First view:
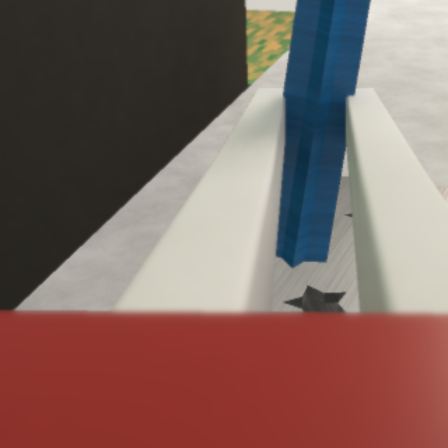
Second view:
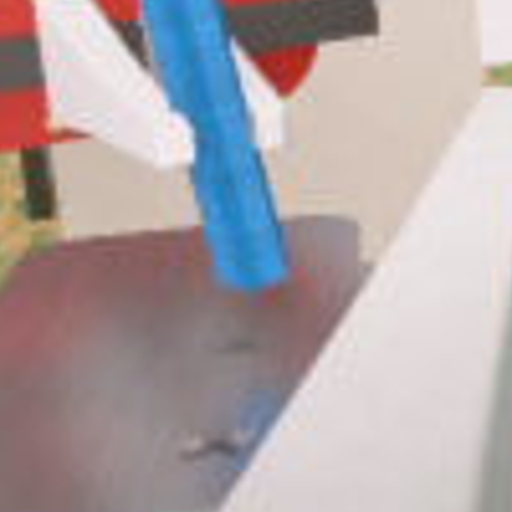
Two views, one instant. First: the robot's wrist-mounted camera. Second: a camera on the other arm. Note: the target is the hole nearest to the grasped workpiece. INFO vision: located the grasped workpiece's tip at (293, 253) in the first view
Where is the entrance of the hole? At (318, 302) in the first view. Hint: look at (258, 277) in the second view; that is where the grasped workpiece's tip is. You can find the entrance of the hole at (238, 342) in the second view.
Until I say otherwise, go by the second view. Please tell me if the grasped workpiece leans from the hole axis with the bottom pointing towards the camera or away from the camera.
Away

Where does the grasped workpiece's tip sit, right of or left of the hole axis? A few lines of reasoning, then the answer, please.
Bottom at (258, 277), hole at (238, 342)
Gap along the axis ≈ 12.0 mm
Pushed straight in, it lands at (265, 336)
Its miss has a component of 26.8 px right
Scale that way ≈ 5.24 px/mm
Offset = 26.8 / 5.24 = 5.1 mm
Final answer: Right

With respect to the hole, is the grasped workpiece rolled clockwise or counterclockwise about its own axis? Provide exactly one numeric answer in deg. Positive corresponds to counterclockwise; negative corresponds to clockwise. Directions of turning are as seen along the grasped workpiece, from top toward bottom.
19

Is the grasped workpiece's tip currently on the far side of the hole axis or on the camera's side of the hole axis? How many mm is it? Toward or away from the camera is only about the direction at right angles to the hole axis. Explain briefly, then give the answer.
The second view: bottom at (258, 277), hole at (238, 342)
The first view: bottom at (293, 253), hole at (318, 302)
Let g be the gap along the axis, d the offset away from the second view's camera, and s the offset to the right in the second view
s ≈ 5.1 mm
In the second view it looks 11.7 mm out along the axis: 0.94 g + 0.34 d = 11.7
In the first view it looks 10.2 mm out along the axis: 0.86 g - 0.5 d + 0.1 s = 10.2
Solving: g = 12.0 mm, d = 1.3 mm
Final answer: Far side, 1.3 mm

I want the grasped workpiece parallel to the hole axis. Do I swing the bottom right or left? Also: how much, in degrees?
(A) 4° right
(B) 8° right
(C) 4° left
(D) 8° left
D
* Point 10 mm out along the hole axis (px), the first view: (318, 261)
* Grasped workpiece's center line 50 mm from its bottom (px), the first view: (329, 22)
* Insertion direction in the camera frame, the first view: [0.01, 0.96, 0.28]
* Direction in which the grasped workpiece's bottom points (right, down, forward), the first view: [-0.15, 0.96, 0.23]
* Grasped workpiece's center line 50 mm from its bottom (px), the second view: (191, 35)
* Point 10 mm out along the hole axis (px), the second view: (232, 293)
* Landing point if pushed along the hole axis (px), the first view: (293, 303)
